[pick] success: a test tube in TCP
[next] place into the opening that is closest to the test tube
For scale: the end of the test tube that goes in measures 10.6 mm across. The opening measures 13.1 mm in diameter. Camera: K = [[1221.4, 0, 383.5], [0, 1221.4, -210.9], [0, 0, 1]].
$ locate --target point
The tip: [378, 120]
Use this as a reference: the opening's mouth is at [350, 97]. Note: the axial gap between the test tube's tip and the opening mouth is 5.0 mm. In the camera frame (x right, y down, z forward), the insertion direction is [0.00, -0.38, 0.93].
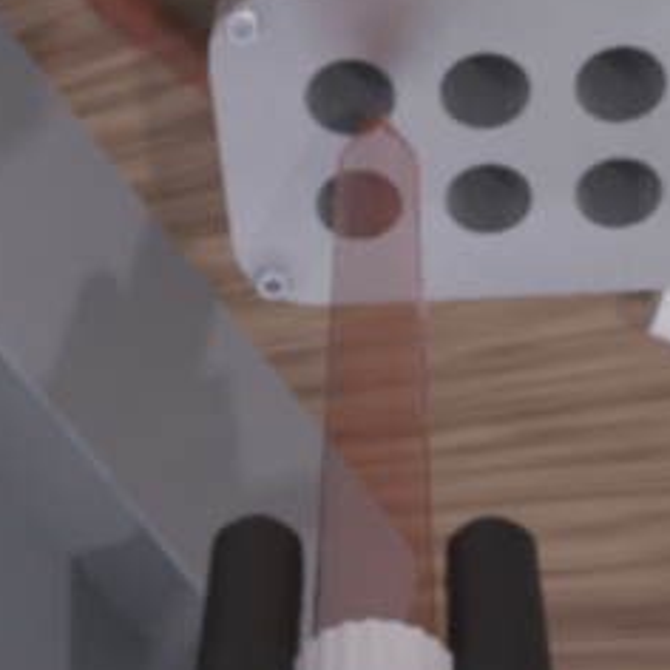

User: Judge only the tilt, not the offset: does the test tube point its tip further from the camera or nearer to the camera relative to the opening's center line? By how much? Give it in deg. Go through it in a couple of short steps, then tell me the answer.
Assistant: If it were straight, the test tube would be seen about 37° from end-on
It's seen about 37° from end-on
Its tail end leans 37 - 37 = 0°
Final answer: 0 degrees
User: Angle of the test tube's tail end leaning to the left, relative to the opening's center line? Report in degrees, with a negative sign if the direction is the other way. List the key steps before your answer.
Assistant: Tip at [378, 120]
50 mm back along its center line: [375, 433]
If it were straight, that would be at [376, 433]
The difference has a component of 0.8 px to the left
At about 9.98 px/mm, that's 0.8 / 9.98 = 0.1 mm
Its tail end leans asin(0.1 / 50) = 0° that way
Final answer: 0
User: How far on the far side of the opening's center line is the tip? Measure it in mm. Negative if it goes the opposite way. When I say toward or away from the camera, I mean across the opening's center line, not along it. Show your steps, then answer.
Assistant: Tip at [378, 120], opening at [350, 97]
Gap along the axis ≈ 5.0 mm
Pushed straight in, it lands at [378, 98]
Its miss has a component of 0.1 px further from the camera
Scale that way ≈ 5.86 px/mm
Offset = 0.1 / 5.86 = 0.0 mm
Final answer: 0.0
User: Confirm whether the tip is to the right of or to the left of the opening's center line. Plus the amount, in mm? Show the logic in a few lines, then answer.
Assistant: Tip at [378, 120], opening at [350, 97]
Gap along the axis ≈ 5.0 mm
Pushed straight in, it lands at [378, 98]
Its miss has a component of 28.0 px to the right
Scale that way ≈ 7.05 px/mm
Offset = 28.0 / 7.05 = 4.0 mm
Final answer: 4.0 mm right
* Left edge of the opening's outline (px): [304, 97]
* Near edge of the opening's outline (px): [351, 59]
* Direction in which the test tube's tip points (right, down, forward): [0.00, -0.38, 0.93]
